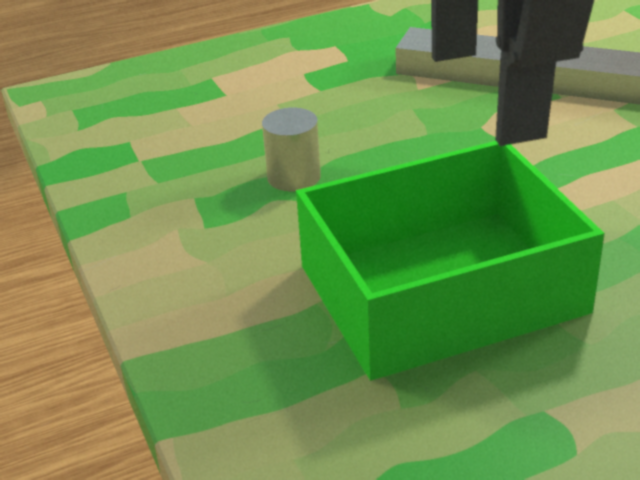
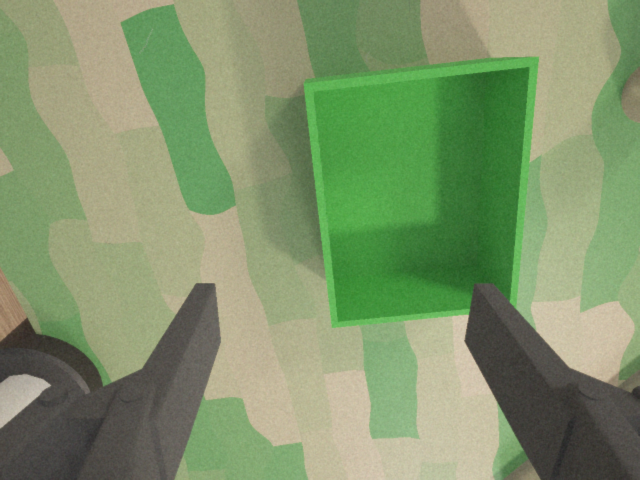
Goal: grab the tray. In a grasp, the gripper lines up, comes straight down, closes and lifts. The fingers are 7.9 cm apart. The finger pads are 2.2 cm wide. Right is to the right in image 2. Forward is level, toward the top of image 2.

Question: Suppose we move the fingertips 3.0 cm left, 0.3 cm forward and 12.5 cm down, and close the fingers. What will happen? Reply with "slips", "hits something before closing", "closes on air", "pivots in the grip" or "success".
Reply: success

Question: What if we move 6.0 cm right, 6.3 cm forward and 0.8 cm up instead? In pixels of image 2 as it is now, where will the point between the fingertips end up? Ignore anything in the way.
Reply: [602, 106]

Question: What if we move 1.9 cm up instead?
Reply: [349, 352]

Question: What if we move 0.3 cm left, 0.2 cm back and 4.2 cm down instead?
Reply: [329, 260]

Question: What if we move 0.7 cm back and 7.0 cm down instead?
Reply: [333, 244]
